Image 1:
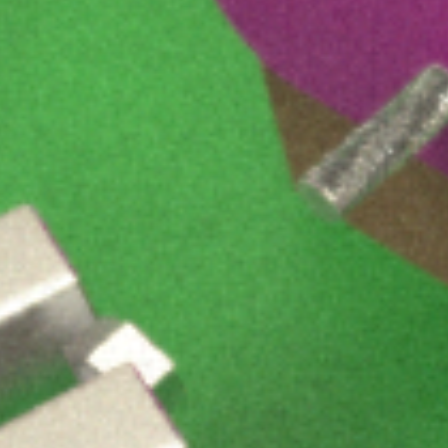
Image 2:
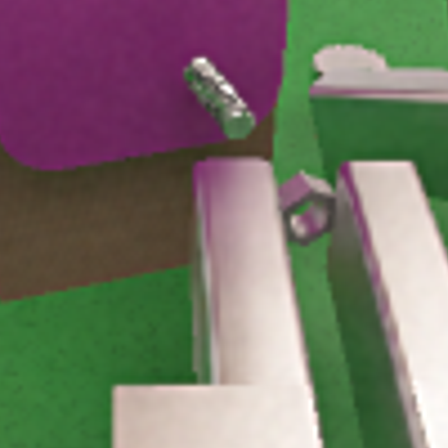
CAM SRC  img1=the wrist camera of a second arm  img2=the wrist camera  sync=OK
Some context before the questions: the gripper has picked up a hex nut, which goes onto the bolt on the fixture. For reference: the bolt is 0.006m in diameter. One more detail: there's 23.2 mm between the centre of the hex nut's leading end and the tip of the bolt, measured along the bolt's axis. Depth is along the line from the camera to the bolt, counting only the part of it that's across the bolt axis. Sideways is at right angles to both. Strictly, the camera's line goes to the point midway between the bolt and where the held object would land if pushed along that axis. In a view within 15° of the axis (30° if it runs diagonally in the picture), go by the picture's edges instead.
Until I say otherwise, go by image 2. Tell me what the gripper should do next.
It's lined up and straight, so slide it straight on.
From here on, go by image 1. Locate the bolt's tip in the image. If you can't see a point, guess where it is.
(317, 202)
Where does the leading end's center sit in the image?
(146, 354)
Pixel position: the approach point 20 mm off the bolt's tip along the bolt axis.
(171, 332)
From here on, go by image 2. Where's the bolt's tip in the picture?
(239, 126)
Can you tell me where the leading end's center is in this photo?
(295, 200)
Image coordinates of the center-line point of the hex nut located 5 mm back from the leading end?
(309, 218)
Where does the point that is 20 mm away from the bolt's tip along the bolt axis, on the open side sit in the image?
(287, 189)
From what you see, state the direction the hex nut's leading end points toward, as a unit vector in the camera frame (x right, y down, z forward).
[-0.30, -0.54, 0.78]
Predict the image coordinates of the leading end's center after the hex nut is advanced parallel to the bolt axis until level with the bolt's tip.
(239, 126)
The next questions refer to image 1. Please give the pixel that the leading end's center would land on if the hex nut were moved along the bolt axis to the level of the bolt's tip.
(317, 202)
